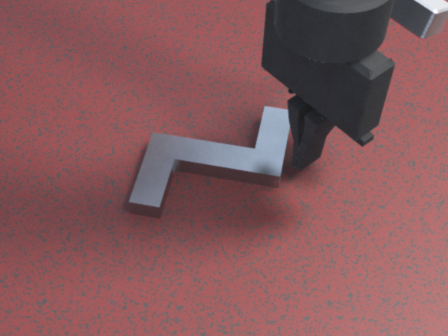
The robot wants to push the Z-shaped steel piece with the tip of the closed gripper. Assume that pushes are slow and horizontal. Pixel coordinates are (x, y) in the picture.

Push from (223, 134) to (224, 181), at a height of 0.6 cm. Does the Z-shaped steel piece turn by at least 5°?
Yes
